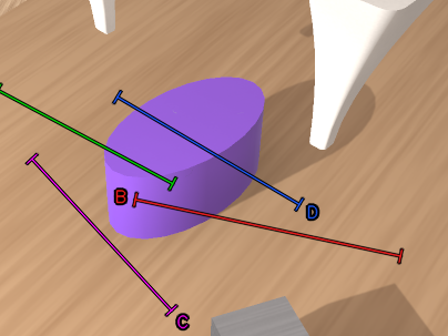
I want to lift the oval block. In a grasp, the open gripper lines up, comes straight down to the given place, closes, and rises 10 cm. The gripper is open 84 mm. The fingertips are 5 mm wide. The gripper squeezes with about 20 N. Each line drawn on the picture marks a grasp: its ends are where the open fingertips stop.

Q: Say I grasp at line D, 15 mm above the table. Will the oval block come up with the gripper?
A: Yes.
